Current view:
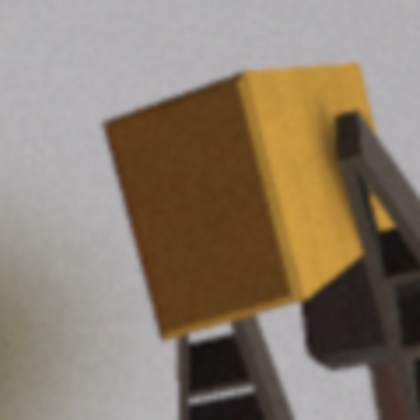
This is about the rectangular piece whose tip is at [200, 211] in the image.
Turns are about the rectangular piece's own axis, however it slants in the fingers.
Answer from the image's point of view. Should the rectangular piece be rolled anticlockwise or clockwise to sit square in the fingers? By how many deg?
4° clockwise

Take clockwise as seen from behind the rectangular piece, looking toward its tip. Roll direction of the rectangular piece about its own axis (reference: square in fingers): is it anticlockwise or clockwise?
clockwise

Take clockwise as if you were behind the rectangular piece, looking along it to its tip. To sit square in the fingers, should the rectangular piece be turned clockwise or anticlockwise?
anticlockwise
